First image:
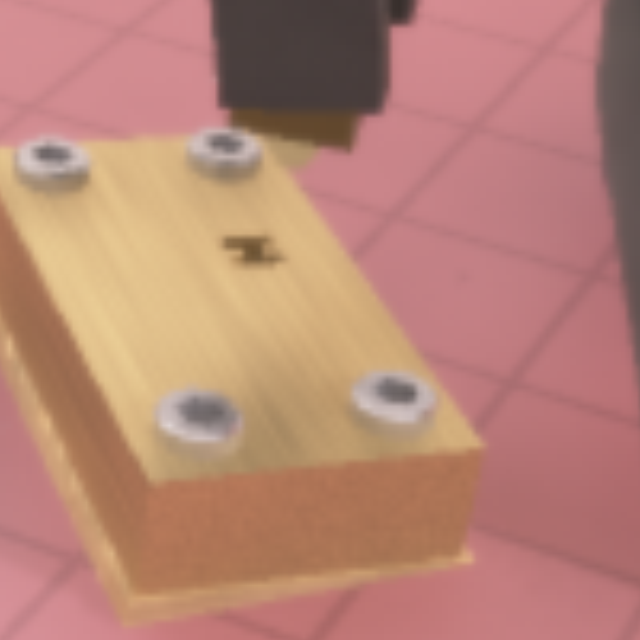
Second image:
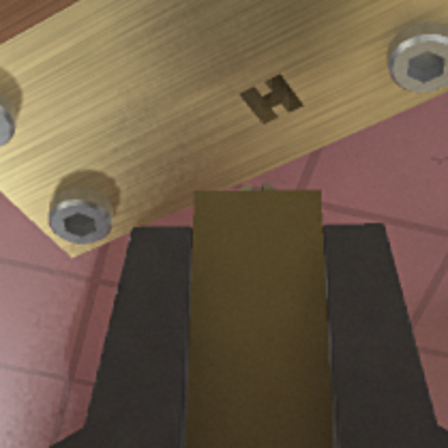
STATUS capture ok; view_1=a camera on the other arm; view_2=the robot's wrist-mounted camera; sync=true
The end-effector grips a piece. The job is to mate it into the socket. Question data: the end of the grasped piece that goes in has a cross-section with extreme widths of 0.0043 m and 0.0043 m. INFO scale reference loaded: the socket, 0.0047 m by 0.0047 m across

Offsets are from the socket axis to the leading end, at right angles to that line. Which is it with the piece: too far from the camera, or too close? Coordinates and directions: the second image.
Too far from the camera, 2.4 mm.

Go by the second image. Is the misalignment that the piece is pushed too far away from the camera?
Yes

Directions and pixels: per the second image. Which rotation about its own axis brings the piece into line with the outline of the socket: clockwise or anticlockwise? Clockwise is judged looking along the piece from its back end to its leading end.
Anticlockwise

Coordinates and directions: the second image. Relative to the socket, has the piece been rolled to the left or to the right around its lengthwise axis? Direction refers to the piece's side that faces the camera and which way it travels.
Right

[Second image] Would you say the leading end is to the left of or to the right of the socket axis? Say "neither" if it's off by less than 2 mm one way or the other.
neither

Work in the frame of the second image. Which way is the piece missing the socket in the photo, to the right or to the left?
It's missing it to the left.

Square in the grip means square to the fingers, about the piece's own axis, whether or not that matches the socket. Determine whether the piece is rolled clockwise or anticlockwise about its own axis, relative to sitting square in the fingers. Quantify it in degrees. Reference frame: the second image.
0°

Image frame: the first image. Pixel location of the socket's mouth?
(252, 250)

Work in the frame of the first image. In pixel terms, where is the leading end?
(292, 162)

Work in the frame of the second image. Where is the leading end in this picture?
(257, 191)

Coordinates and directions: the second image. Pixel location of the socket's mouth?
(271, 99)

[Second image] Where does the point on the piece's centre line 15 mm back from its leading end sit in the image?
(258, 315)

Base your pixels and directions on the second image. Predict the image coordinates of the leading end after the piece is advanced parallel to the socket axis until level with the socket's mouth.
(256, 119)

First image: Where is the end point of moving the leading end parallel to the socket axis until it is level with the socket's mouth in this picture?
(277, 264)
